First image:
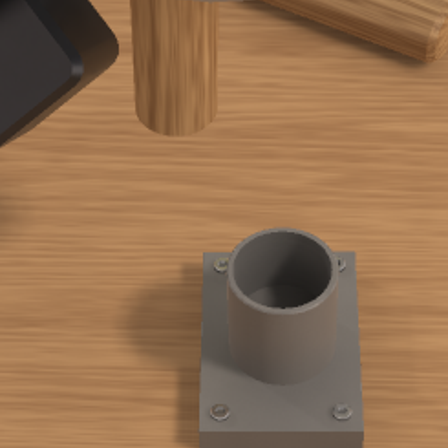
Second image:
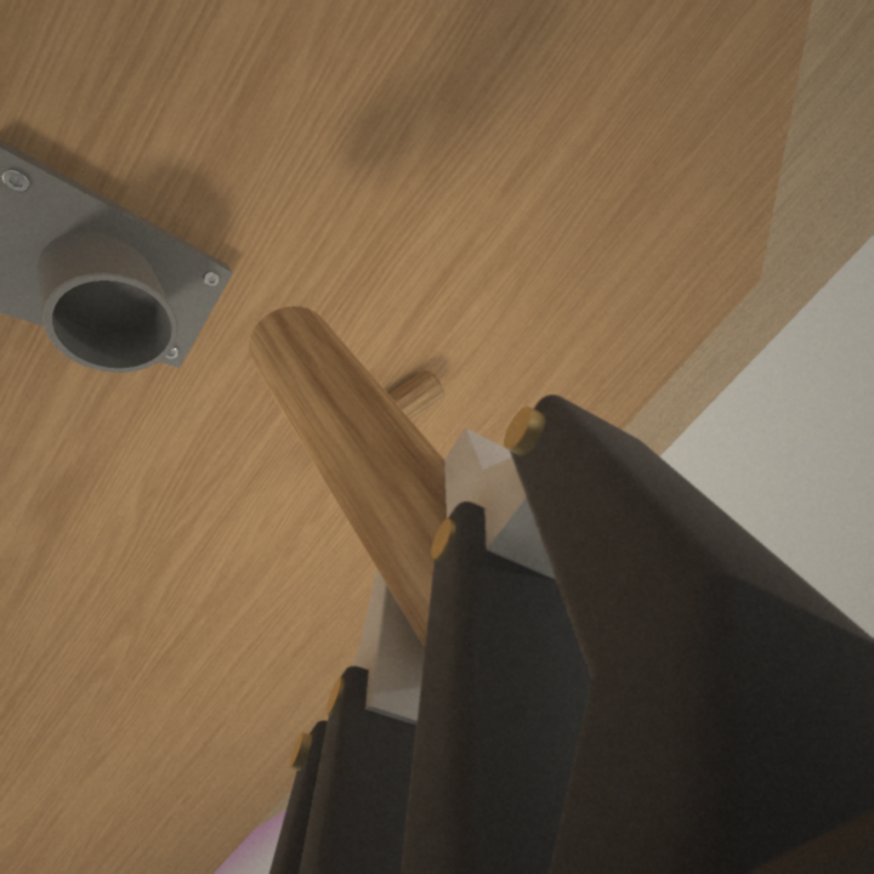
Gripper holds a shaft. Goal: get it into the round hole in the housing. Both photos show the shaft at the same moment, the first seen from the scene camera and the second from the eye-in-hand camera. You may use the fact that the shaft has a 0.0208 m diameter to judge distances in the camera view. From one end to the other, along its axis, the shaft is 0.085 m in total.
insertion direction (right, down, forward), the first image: [0.05, 0.65, 0.76]
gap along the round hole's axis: 33.7 mm
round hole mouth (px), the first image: (282, 269)
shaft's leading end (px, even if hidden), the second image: (288, 340)
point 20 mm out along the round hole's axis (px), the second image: (128, 365)
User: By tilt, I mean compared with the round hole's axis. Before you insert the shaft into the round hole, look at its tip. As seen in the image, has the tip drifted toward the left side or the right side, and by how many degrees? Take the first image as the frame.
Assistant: The left side, 2 degrees
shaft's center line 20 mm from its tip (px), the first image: (175, 54)
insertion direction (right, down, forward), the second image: [-0.58, -0.61, 0.55]
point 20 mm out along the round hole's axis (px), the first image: (282, 218)
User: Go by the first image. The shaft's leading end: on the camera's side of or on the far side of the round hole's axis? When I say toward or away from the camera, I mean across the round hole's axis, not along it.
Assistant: far side
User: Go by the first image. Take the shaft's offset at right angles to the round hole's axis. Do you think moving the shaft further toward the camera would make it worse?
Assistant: No
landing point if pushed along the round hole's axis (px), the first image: (182, 200)
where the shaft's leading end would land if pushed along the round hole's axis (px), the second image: (246, 286)
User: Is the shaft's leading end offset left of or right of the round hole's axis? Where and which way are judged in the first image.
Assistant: left
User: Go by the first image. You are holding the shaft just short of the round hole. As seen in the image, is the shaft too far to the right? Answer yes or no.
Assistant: No
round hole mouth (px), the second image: (116, 327)
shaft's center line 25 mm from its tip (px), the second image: (329, 397)
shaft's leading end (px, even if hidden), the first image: (176, 112)
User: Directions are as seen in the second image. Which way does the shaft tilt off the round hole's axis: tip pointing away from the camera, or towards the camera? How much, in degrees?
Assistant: 1° towards
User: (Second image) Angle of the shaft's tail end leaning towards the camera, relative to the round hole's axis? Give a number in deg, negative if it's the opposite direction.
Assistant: -1
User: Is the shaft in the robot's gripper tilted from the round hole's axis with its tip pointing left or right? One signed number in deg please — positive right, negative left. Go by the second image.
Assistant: 1
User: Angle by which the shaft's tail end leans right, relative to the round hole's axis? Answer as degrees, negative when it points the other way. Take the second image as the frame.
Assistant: -1
